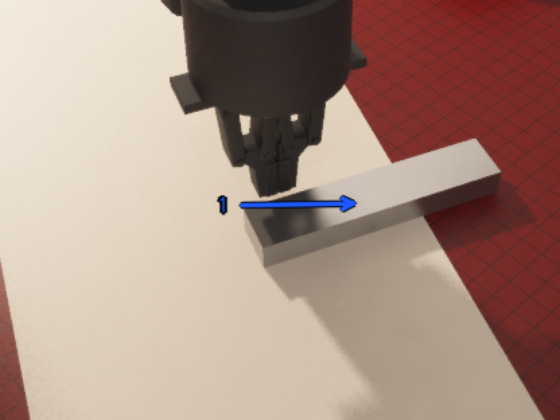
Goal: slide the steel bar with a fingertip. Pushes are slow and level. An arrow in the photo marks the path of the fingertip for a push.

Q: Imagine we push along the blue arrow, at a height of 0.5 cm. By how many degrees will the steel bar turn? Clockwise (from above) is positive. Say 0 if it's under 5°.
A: -14
